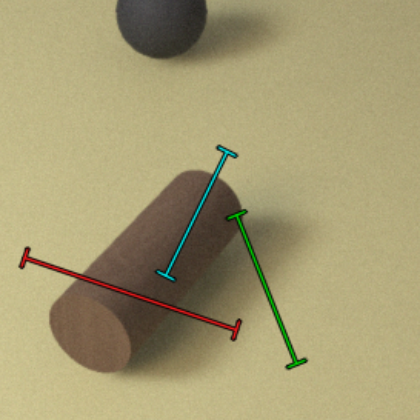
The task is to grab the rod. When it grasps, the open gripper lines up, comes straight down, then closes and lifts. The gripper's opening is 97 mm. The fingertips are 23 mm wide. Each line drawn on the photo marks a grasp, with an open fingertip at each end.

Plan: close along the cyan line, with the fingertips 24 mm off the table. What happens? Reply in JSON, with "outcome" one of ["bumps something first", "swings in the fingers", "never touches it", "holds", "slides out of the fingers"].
{"outcome": "bumps something first"}
